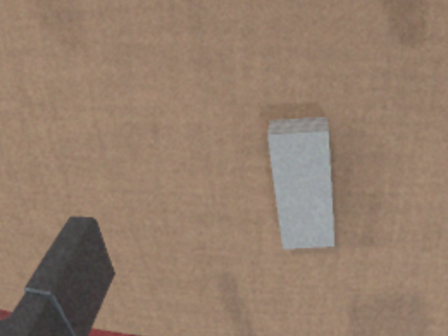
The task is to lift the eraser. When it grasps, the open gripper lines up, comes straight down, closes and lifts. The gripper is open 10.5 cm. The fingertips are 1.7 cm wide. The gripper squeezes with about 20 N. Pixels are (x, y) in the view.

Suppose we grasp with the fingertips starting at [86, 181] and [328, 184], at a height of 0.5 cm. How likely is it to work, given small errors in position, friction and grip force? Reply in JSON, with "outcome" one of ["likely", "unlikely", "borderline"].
{"outcome": "borderline"}
